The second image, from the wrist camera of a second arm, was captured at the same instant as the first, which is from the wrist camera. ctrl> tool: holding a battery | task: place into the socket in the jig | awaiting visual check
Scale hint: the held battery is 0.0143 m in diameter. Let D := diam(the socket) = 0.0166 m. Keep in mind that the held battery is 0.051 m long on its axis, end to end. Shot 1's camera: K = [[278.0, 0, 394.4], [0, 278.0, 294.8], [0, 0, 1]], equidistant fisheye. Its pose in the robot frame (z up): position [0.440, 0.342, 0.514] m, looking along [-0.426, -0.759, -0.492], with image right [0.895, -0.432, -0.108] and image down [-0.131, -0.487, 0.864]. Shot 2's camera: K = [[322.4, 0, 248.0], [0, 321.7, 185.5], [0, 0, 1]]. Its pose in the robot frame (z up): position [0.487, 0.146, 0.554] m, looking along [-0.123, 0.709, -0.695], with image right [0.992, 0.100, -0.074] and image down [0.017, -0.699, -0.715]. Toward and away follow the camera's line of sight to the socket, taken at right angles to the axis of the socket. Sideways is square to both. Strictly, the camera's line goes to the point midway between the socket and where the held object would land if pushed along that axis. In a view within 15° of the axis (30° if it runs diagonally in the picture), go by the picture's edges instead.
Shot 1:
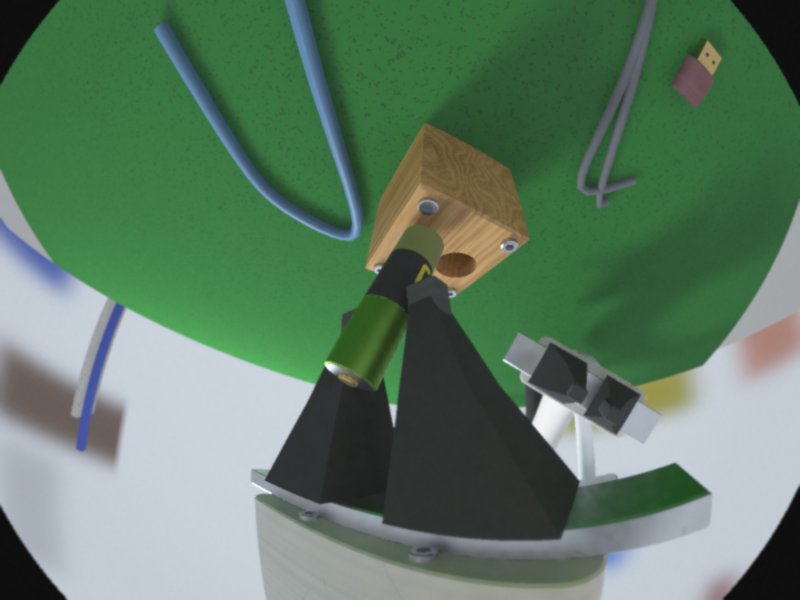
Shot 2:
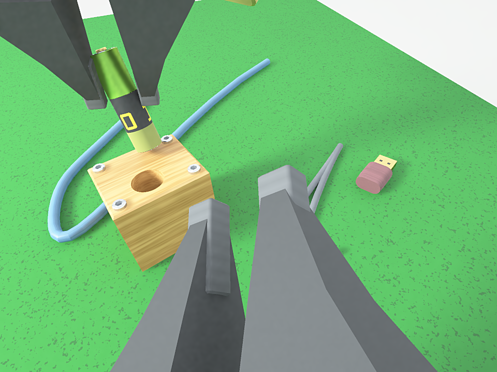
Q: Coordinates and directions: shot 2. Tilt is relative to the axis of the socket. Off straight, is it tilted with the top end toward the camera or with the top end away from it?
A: Top away

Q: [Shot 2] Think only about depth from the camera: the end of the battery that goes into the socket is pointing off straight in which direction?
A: Toward the camera

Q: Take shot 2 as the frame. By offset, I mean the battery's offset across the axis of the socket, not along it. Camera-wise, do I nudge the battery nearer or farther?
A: nearer

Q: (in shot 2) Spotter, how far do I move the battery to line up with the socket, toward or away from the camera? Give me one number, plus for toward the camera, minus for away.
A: +21.4 mm

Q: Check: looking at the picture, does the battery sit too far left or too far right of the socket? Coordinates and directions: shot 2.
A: Too far right

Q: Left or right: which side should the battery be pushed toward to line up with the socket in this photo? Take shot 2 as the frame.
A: left

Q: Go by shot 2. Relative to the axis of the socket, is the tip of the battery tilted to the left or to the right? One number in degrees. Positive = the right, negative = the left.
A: 6

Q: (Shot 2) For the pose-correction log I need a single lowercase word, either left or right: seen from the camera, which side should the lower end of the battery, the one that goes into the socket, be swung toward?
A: left
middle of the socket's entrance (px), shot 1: (455, 265)
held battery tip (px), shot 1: (423, 241)
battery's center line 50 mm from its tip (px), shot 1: (349, 378)
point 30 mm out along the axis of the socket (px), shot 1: (455, 337)
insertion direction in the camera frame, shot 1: [0.11, -0.86, 0.49]
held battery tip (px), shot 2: (149, 146)
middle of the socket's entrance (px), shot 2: (147, 180)
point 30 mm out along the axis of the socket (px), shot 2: (127, 130)
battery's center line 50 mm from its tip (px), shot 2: (101, 51)
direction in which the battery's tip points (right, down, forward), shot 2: [0.29, 0.82, 0.49]
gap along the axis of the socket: 4.4 mm
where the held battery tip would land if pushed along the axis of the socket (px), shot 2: (151, 153)
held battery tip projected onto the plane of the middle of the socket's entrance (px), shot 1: (424, 231)

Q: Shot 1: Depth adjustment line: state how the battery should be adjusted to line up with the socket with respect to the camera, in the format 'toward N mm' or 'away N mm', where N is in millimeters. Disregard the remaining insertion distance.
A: away 19.2 mm
